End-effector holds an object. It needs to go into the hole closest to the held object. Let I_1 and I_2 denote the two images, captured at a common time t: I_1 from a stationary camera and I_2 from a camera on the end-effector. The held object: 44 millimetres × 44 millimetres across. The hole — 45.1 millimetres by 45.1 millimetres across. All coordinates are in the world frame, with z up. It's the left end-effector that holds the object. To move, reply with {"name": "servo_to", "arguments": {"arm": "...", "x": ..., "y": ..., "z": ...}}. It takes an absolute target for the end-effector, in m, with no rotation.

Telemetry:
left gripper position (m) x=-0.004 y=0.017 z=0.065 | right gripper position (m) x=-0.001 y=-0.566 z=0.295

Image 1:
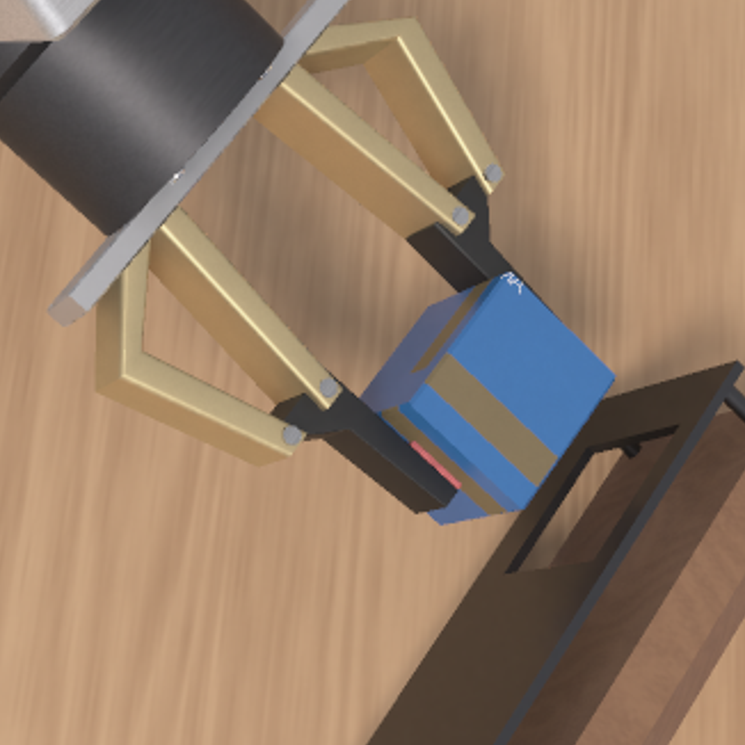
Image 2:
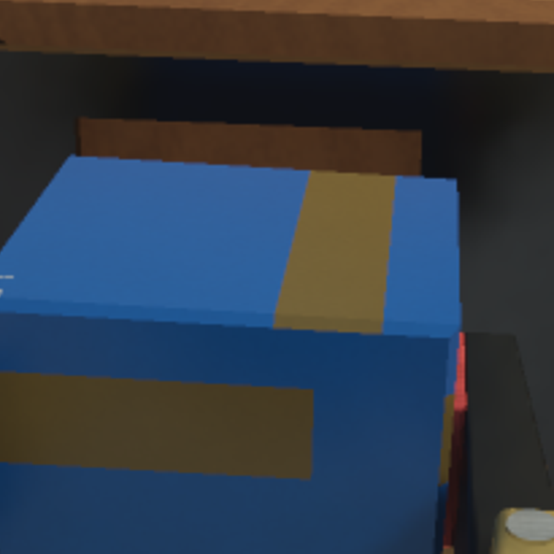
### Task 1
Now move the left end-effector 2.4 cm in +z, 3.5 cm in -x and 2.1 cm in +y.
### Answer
{"name": "servo_to", "arguments": {"arm": "left", "x": -0.039, "y": 0.038, "z": 0.089}}
